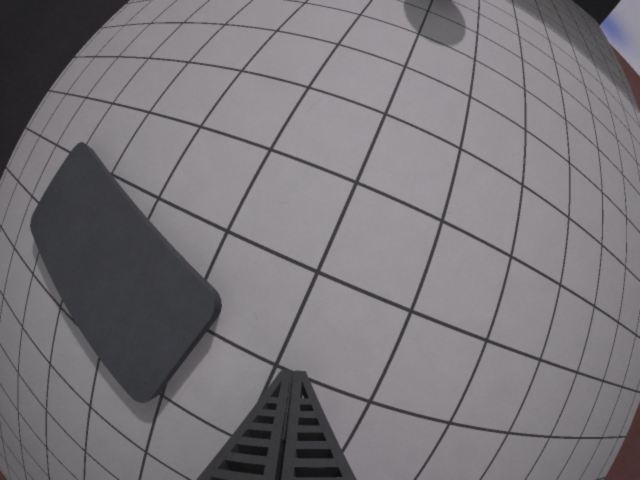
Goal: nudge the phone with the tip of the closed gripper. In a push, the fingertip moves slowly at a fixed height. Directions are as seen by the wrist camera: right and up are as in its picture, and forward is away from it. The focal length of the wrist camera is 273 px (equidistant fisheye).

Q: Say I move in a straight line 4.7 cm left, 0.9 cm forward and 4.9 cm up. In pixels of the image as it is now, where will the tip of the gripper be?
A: (182, 246)

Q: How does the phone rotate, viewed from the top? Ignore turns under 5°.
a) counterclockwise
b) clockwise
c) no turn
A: a

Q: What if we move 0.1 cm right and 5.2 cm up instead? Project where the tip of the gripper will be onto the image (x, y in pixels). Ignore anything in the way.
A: (293, 240)

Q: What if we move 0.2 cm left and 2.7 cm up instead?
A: (287, 309)
